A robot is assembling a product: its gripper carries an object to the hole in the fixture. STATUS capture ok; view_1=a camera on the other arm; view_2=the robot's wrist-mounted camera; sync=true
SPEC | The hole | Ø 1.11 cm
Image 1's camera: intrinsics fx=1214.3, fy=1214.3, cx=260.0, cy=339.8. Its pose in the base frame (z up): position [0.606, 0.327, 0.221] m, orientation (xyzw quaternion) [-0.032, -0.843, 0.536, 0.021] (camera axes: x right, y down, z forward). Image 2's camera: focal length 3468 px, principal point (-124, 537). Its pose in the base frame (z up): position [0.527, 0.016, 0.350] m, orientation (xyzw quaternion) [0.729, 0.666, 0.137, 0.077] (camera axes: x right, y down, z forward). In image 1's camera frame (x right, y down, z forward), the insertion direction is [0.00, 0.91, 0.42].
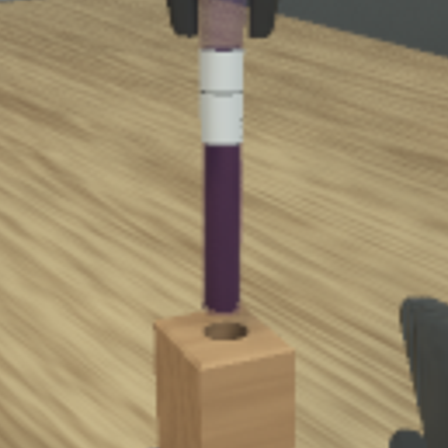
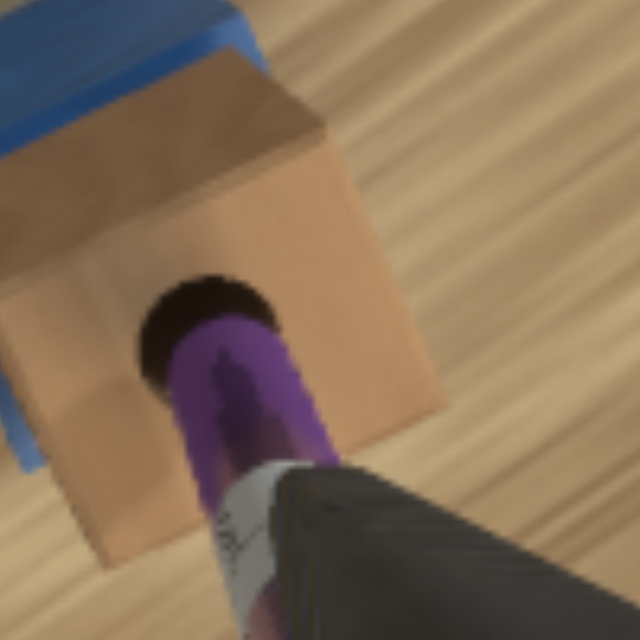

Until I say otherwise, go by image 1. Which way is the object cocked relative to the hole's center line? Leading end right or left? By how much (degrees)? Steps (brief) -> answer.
Leading end at (221, 310)
50 mm back along its center line: (222, 100)
If it were straight, that would be at (218, 104)
The difference has a component of 3.2 px right
At about 4.47 px/mm, that's 3.2 / 4.47 = 0.7 mm
Its tail end leans asin(0.7 / 50) = 1° that way, so its leading end points left
So: 1 degree left

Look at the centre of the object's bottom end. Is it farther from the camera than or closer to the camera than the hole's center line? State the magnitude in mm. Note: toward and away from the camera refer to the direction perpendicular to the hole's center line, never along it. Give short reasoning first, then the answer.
Image 1: leading end at (221, 310), hole at (225, 331)
Image 2: leading end at (230, 377), hole at (209, 347)
Let g be the gap along the axis, d the offset away from image 1's camera, and s the offset to the right in image 1
s ≈ -0.9 mm
In image 1 it looks 4.9 mm out along the axis: 0.91 g + 0.42 d = 4.9
In image 2 it looks -0.1 mm across the axis (right is positive): -0.81 d + 0.59 s = -0.1
Solving: g = 5.6 mm, d = -0.5 mm
So: 0.5 mm closer

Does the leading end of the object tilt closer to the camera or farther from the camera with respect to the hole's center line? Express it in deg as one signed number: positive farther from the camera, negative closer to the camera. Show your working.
If it were straight, the object would be seen about 66° from end-on
It's seen about 72° from end-on
Its tail end leans 72 - 66 = 6° farther from the camera, so its leading end points closer to the camera
So: -6
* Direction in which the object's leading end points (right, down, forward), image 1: [-0.01, 0.94, 0.33]
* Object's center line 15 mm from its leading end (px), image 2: (250, 429)
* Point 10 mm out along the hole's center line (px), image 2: (235, 380)
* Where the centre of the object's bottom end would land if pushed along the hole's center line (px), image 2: (215, 359)
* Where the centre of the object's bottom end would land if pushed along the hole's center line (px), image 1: (221, 332)

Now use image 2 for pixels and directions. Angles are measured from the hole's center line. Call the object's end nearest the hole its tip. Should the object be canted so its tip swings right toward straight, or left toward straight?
Left

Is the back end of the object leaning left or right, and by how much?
Left, 6°

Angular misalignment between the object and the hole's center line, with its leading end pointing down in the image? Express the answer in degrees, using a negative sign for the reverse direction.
1
